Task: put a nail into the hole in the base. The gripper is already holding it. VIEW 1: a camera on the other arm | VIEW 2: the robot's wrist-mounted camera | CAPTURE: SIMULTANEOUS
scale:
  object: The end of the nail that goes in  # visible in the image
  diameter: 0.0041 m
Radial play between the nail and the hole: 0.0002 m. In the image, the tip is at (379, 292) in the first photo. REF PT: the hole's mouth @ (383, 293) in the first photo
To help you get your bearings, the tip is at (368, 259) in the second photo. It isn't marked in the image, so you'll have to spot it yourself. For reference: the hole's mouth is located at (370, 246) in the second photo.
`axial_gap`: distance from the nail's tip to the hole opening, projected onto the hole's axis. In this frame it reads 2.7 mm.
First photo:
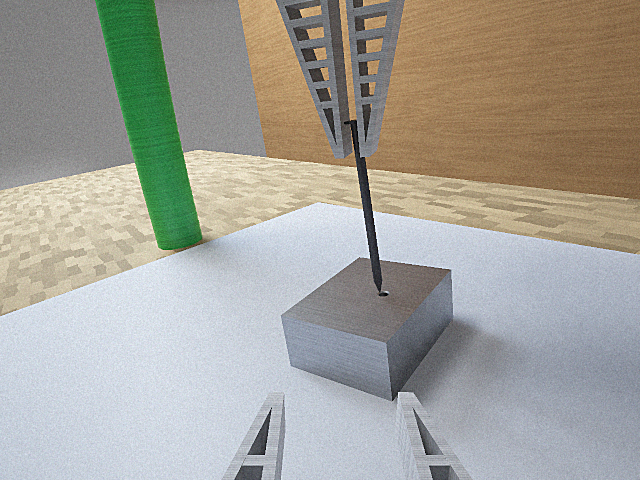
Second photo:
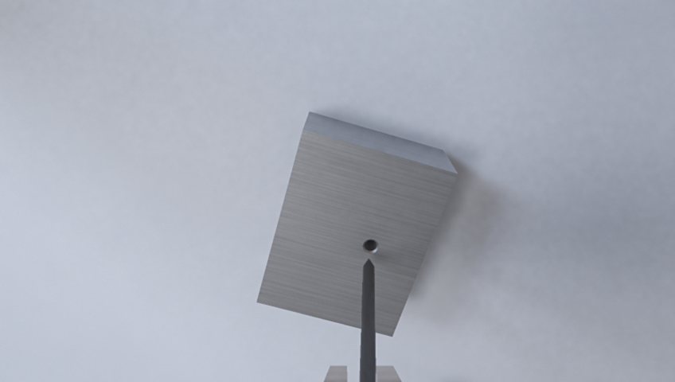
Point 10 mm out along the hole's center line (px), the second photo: (371, 259)

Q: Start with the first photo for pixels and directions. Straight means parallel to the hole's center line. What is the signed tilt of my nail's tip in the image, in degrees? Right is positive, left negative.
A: 2°

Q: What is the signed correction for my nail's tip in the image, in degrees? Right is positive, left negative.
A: -2°
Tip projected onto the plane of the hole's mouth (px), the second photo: (368, 255)
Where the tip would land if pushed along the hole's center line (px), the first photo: (380, 297)

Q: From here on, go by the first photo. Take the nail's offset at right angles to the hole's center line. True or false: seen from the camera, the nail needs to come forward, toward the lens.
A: False

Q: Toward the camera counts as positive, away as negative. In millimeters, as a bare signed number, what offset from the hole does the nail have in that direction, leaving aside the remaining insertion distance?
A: 3.6
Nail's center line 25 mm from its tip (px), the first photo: (372, 242)

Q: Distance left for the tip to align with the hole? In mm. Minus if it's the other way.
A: -1.7
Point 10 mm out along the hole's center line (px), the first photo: (381, 274)

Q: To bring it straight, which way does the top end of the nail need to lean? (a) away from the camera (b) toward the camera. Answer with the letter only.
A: b

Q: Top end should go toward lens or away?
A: toward
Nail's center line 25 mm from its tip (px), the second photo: (368, 297)
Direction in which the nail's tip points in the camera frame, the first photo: [0.17, 0.94, 0.31]

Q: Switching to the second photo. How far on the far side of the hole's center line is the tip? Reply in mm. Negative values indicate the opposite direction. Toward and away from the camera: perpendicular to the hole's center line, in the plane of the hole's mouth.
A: 3.9
